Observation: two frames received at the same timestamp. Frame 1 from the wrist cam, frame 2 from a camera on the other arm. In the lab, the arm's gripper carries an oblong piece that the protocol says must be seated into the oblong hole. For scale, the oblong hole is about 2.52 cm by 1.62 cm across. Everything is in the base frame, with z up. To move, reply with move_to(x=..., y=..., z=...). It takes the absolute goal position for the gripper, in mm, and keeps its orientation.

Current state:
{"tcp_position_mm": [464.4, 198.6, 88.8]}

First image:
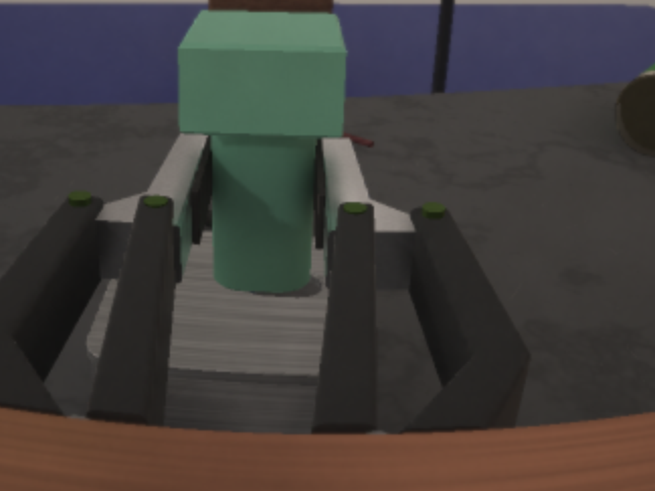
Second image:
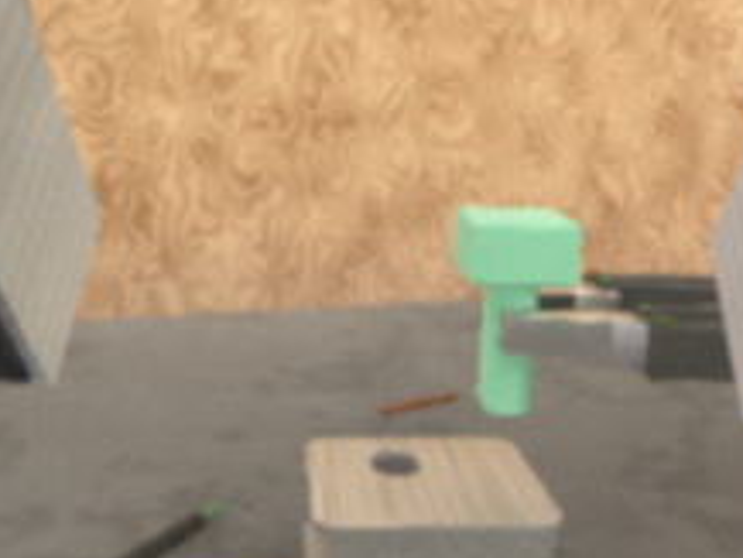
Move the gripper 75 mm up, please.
move_to(x=464.4, y=198.6, z=163.8)
